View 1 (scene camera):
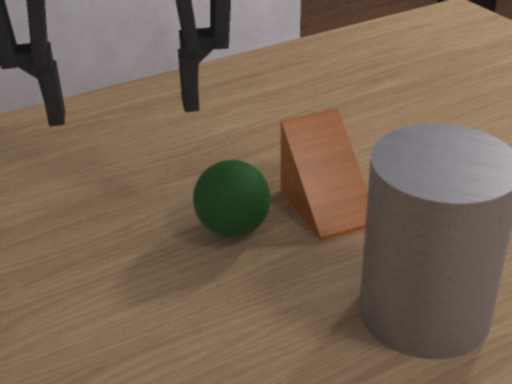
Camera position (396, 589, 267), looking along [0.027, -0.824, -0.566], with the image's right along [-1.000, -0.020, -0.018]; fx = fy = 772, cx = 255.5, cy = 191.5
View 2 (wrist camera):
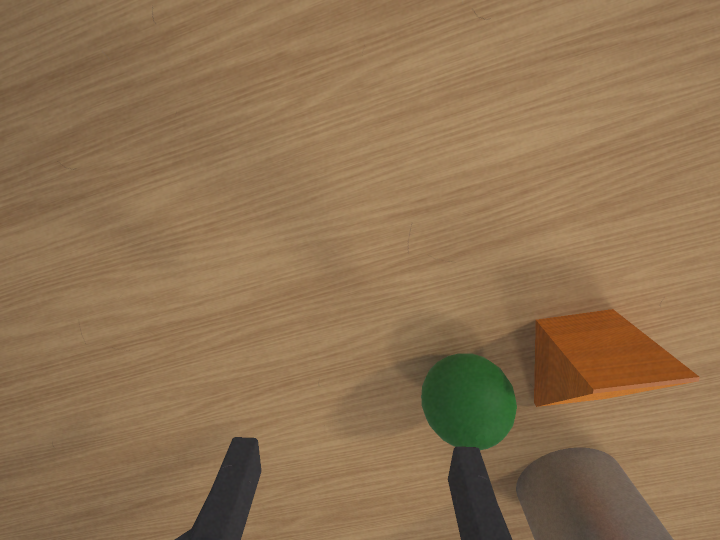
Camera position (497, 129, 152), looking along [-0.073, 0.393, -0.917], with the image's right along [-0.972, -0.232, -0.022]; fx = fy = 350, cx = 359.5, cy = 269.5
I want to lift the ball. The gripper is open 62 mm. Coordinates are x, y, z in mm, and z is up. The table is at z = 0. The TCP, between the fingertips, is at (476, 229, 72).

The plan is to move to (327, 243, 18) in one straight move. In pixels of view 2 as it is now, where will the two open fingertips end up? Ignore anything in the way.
(574, 434) and (696, 439)

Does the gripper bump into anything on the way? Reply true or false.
true
